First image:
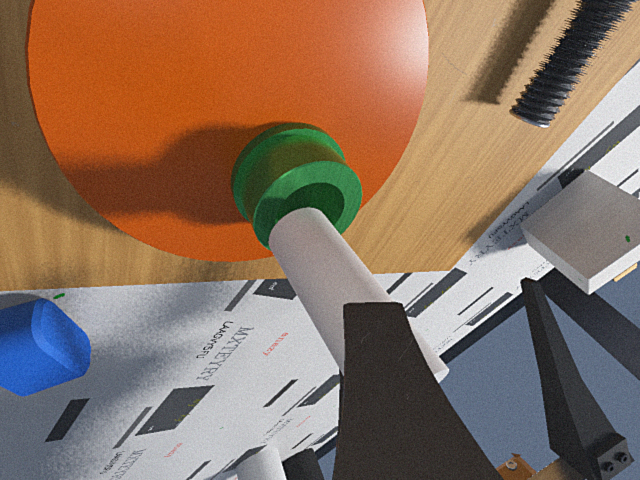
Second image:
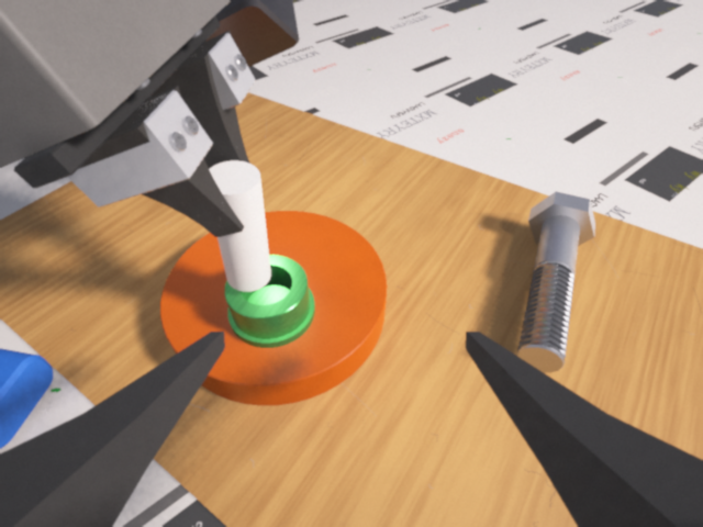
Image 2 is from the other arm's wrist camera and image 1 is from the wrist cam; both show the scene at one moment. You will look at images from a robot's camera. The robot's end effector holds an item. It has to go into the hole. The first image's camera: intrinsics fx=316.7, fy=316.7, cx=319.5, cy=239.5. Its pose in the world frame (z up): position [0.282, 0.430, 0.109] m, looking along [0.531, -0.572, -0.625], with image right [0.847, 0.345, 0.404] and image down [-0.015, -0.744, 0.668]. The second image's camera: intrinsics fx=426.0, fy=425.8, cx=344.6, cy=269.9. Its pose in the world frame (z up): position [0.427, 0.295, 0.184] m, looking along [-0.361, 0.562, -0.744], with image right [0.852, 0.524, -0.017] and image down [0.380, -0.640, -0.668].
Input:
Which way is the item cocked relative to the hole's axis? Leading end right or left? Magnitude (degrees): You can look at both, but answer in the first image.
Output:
4° left
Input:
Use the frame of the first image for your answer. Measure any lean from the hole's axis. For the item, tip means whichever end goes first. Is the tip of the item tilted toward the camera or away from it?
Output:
toward
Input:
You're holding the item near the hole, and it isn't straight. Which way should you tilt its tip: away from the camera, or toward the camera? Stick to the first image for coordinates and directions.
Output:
away
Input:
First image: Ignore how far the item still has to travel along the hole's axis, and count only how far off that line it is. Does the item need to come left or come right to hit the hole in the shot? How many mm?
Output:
Right, 6.4 mm
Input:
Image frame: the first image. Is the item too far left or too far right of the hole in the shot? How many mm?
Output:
Left, 6.4 mm
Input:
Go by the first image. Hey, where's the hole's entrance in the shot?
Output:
(311, 214)
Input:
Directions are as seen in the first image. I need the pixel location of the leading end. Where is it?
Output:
(298, 233)
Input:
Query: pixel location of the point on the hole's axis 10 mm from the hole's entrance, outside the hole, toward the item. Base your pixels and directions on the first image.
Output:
(324, 235)
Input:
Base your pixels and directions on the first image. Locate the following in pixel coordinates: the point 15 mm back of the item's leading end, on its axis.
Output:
(322, 269)
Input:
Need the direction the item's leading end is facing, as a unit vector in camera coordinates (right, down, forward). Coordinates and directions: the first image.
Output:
[-0.48, -0.65, 0.60]
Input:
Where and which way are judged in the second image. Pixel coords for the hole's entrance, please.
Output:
(266, 284)
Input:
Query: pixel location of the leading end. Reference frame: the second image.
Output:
(249, 274)
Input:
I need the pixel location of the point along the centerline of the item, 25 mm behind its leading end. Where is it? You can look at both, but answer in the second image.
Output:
(241, 232)
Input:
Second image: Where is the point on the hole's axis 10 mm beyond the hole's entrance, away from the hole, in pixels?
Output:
(262, 268)
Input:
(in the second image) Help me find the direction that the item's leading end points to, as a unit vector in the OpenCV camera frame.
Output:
[-0.06, 0.65, 0.75]
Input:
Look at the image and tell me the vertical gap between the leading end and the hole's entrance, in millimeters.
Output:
5.8
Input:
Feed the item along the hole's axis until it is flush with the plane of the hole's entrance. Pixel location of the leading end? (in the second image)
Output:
(251, 283)
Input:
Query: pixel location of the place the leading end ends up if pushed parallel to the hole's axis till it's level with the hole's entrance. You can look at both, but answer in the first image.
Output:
(291, 221)
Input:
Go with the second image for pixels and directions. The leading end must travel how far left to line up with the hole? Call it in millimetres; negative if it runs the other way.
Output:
-6.0
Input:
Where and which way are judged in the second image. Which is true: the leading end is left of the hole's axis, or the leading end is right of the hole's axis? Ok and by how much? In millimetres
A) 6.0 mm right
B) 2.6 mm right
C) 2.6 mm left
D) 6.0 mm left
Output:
D
